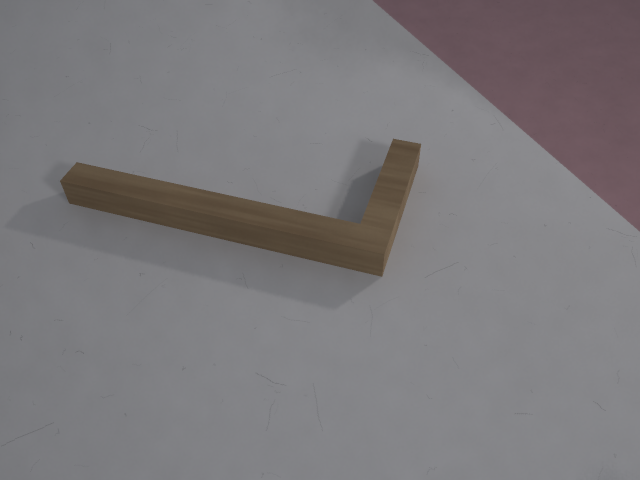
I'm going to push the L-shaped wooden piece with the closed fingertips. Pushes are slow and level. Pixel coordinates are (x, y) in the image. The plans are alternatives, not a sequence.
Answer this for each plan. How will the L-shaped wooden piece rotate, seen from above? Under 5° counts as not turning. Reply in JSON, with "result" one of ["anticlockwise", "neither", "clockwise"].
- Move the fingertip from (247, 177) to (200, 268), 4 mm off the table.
{"result": "anticlockwise"}
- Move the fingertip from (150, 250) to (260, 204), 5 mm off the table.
{"result": "clockwise"}
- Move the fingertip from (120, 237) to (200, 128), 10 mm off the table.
{"result": "clockwise"}
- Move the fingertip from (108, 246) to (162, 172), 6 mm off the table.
{"result": "clockwise"}
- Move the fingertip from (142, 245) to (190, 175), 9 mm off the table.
{"result": "clockwise"}
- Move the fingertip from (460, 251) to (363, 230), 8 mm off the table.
{"result": "neither"}
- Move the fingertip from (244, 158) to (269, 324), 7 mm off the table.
{"result": "anticlockwise"}
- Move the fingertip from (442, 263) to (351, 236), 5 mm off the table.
{"result": "neither"}
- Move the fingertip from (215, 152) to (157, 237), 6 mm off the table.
{"result": "anticlockwise"}
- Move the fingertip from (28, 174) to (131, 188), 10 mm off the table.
{"result": "neither"}
